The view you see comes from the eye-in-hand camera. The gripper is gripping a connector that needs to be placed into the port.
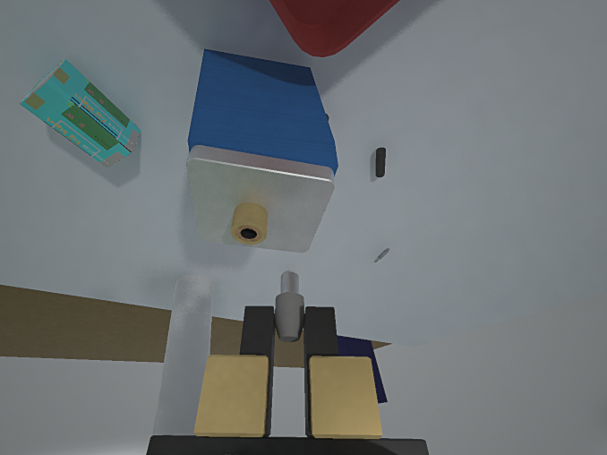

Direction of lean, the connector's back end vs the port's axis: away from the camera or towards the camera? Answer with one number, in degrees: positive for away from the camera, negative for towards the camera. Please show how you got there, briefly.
If it were straight, the connector would be seen about 60° from end-on
It's seen about 60° from end-on
Its back end leans 60 - 60 = 0°
Answer: 0
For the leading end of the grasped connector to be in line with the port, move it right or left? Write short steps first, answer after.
Tip at (290, 274), port at (248, 233)
Gap along the axis ≈ 25.8 mm
Pushed straight in, it lands at (290, 236)
Its miss has a component of 42.0 px right
Scale that way ≈ 1.73 px/mm
Offset = 42.0 / 1.73 = 24.3 mm
Answer: Left
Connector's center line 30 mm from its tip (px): (289, 330)
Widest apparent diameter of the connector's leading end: 12 px
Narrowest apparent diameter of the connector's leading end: 6 px
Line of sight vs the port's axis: 51 deg
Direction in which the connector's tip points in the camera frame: [0.01, -0.83, 0.56]
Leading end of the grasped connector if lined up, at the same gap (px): (243, 272)
